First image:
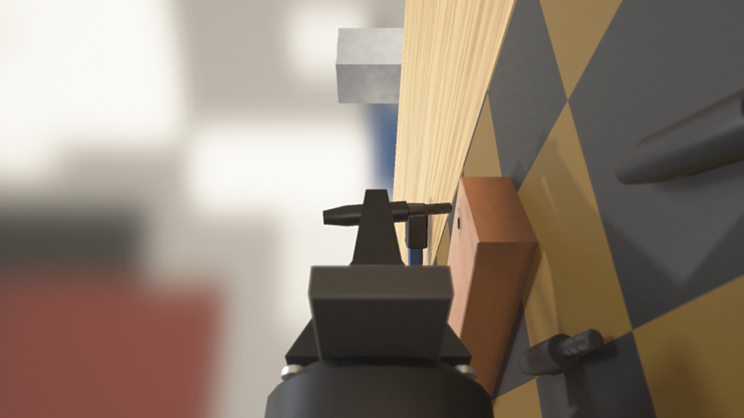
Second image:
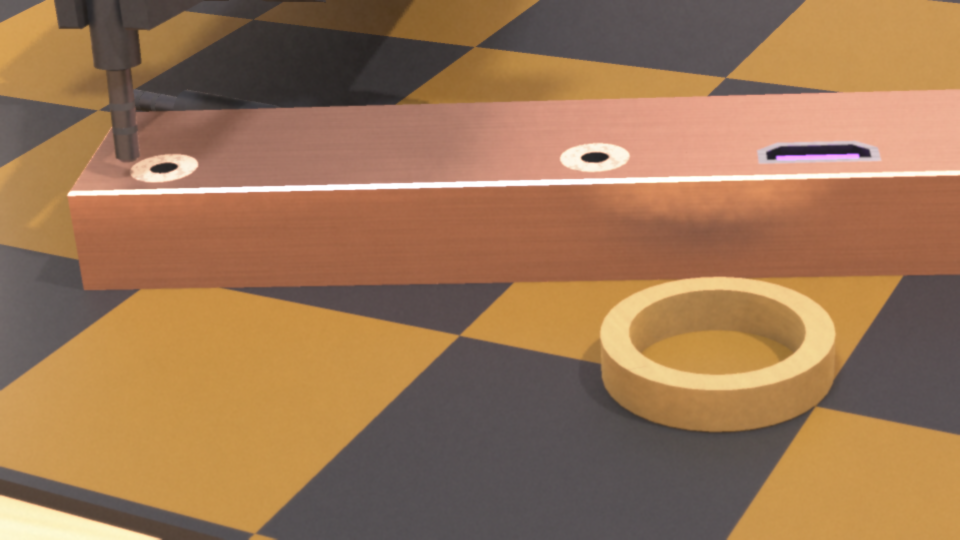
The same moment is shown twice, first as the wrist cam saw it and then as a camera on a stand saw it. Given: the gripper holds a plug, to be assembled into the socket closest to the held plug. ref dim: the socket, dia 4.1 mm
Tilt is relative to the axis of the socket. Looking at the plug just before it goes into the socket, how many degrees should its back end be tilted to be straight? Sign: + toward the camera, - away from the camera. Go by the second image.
+6°
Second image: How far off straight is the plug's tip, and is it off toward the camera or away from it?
6°, toward the camera
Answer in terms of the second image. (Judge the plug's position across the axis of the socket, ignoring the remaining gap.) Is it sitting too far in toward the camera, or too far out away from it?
Too far in toward the camera
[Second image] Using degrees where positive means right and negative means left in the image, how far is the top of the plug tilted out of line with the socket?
3°
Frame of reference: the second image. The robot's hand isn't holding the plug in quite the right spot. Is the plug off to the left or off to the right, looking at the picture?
It's off to the left.
